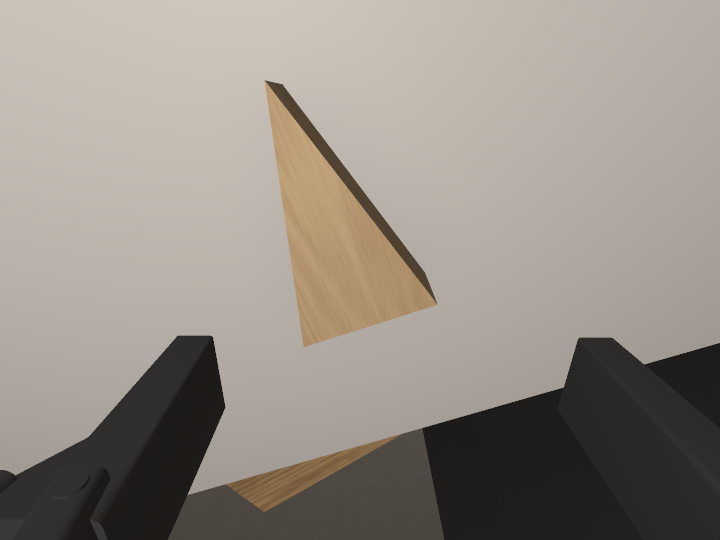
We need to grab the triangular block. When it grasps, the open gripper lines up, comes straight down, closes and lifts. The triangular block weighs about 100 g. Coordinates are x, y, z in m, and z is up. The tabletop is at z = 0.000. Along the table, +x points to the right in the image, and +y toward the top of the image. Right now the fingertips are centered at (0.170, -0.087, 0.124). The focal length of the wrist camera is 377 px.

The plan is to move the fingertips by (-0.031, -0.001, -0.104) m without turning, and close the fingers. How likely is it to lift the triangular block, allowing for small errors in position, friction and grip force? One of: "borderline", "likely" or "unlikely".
unlikely
